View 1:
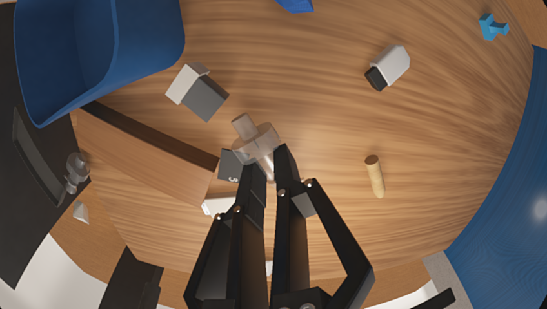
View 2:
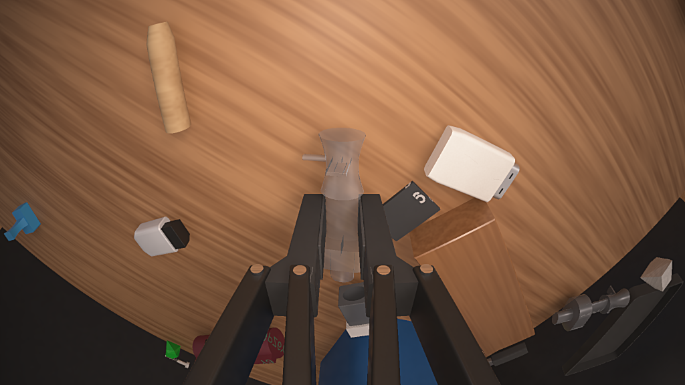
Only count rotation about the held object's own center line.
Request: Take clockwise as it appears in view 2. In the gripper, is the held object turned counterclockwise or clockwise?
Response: Clockwise
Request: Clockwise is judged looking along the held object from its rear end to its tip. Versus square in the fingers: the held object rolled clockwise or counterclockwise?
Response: Clockwise
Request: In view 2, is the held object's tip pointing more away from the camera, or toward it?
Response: Away
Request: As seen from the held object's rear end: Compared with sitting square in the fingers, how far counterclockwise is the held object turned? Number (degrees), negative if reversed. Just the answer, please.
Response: -10
